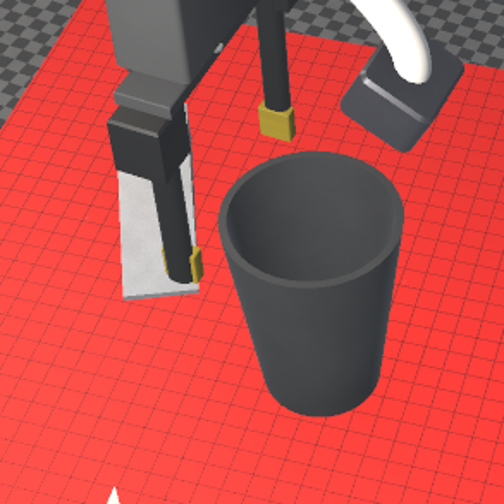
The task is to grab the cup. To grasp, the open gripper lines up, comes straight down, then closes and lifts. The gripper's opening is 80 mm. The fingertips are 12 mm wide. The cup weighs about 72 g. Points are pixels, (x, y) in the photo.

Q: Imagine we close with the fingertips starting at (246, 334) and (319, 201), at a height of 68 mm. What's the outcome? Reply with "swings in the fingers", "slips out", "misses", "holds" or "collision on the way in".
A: holds
